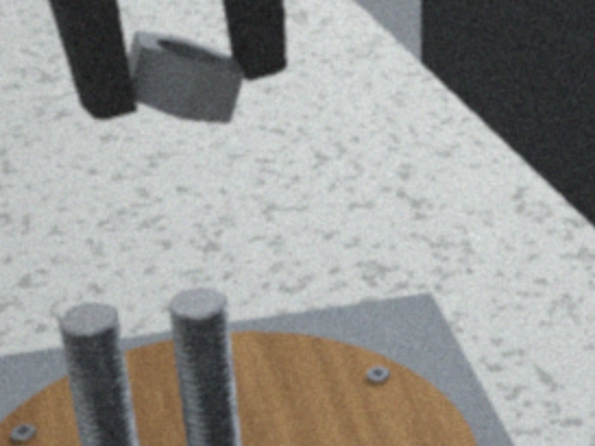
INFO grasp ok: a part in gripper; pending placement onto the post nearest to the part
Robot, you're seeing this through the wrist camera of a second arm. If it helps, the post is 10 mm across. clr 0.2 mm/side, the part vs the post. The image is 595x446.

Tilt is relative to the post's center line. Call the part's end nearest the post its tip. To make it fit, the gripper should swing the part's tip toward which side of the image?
Right
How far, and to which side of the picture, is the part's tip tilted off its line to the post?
21° to the left
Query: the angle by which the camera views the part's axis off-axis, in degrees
76°
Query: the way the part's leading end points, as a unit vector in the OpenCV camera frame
[-0.34, 0.89, 0.32]
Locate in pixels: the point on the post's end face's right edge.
(225, 298)
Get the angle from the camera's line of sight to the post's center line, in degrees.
58°
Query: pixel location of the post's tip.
(197, 301)
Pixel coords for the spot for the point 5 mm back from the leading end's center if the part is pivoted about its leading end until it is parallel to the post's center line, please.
(172, 73)
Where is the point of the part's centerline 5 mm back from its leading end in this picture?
(184, 73)
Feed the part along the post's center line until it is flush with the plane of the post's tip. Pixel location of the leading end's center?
(197, 301)
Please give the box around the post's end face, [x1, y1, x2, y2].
[168, 286, 226, 316]
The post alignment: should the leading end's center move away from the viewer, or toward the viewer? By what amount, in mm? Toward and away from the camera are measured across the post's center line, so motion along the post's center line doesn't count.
0 mm
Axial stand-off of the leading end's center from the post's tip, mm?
37 mm
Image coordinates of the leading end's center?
(175, 103)
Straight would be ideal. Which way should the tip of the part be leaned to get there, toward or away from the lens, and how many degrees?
Away from the lens, 8°
